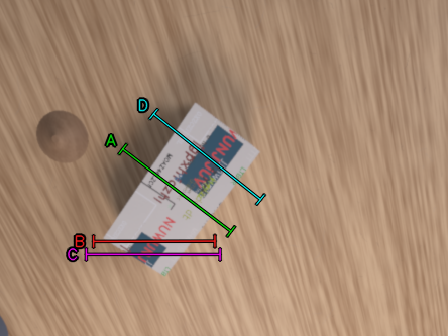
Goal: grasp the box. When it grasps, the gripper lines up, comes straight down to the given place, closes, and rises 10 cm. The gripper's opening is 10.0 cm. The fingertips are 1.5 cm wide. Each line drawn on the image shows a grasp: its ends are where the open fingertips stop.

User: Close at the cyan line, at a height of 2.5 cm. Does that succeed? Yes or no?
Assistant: Yes
